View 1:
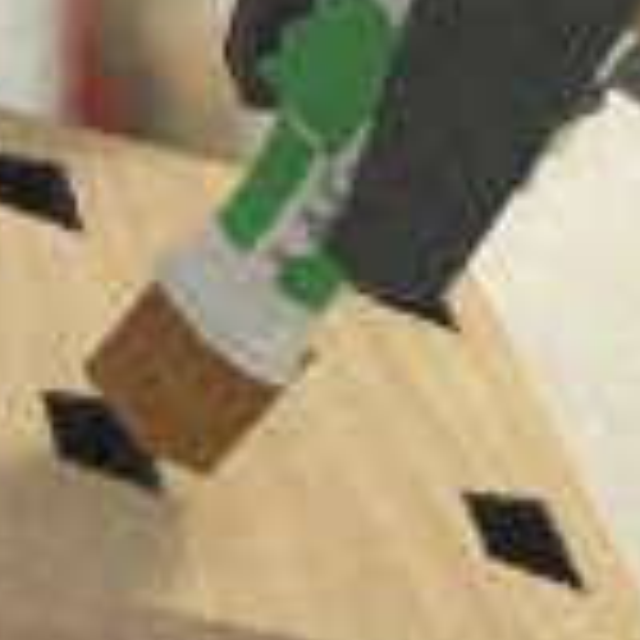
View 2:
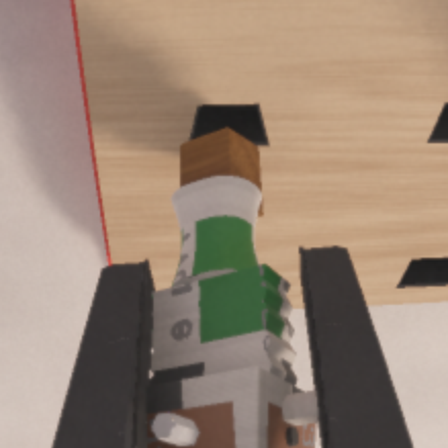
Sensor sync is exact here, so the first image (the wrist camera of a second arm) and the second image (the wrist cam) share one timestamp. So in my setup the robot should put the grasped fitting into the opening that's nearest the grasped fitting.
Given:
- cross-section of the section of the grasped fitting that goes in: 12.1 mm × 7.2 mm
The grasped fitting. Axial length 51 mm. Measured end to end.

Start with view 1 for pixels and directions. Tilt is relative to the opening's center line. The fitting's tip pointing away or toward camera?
toward

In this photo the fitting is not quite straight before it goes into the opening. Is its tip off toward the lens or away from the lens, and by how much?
Toward the lens, 7°

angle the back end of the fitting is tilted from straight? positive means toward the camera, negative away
-7°

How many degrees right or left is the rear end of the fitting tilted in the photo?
17° right.

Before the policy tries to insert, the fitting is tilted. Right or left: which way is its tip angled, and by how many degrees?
Left, 17 degrees

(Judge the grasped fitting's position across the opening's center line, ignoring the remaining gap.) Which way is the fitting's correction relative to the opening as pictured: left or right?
Left

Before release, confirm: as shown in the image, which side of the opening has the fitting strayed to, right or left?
Right

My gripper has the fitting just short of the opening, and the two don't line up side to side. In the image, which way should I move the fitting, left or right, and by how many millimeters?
Left, 2 mm

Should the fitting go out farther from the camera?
Yes

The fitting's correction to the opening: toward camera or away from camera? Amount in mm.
Away from camera, 2 mm.

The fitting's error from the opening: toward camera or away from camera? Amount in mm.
Toward camera, 2 mm.

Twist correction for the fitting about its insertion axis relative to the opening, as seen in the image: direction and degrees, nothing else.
clockwise 29°

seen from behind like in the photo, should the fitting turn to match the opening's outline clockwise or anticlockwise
clockwise
